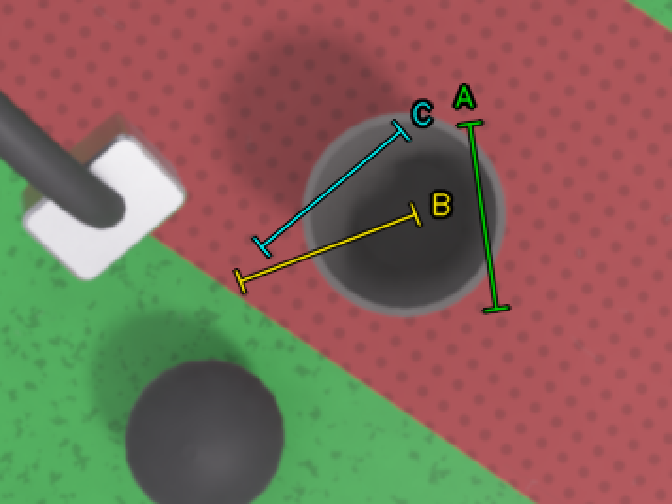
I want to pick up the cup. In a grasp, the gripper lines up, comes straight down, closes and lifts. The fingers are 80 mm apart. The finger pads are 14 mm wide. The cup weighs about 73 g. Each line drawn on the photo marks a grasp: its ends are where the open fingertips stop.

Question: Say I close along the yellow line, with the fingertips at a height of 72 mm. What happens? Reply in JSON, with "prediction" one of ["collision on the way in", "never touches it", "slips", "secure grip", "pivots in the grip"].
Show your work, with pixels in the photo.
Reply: Open fingertips: [240, 281] and [415, 214]
Way in: clear.
The fingers overlap it by 21 mm from their tips.
Width at the pads: 6 mm
Once gripped, the pads press on it about 15° from head-on.
Weight: about 73 g
Center of mass: [408, 215], 39 mm horizontally from the middle of where it's gripped
The pads can hold that.
Answer: {"prediction": "secure grip"}
